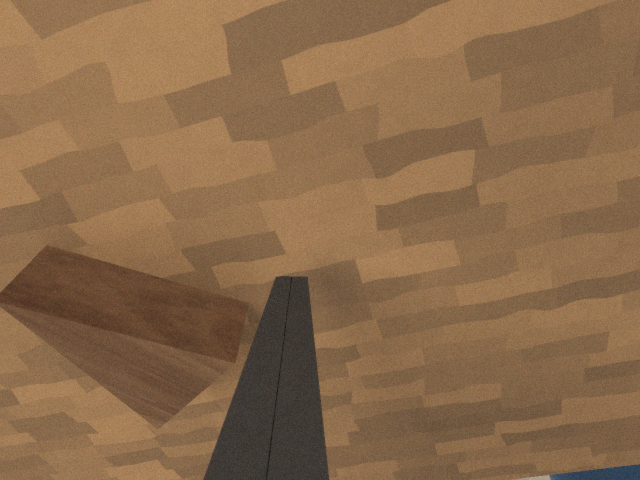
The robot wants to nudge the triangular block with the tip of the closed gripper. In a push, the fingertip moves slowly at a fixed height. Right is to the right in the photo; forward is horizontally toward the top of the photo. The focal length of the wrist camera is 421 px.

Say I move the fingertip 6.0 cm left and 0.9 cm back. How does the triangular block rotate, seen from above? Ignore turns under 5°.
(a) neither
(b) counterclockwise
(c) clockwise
b

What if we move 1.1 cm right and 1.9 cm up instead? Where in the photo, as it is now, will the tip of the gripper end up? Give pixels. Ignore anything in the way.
(335, 336)

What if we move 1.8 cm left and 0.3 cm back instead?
(229, 292)
